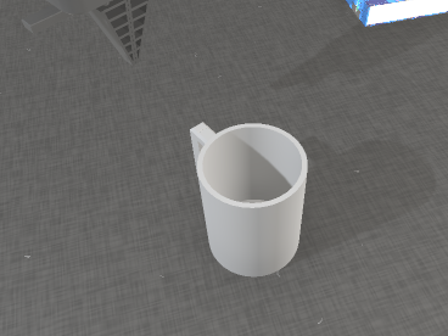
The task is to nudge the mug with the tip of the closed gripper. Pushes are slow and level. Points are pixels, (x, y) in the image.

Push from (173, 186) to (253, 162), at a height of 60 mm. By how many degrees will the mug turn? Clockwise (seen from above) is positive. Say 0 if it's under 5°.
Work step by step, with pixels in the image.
In the image, it goes mostly right.
The center of mass is at (247, 201). Projected to the push's height, it's at (246, 183).
The push's line passes above the center of mass.
Pushing right, above the center of mass, turns it clockwise.
Answer: 46
